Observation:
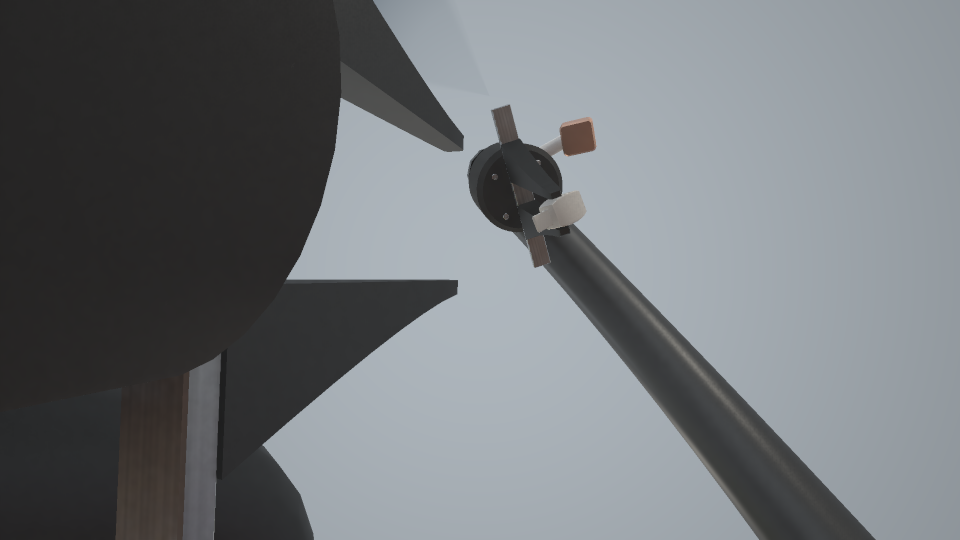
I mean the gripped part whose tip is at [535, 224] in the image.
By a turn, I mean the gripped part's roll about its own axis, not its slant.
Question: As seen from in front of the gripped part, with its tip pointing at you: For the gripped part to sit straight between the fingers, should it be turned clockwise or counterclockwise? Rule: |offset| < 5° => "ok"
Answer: Clockwise

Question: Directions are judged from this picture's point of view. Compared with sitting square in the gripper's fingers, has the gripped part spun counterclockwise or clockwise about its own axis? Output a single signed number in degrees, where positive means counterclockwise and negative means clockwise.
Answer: 11

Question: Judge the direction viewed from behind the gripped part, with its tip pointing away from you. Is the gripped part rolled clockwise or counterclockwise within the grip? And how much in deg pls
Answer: 11° clockwise
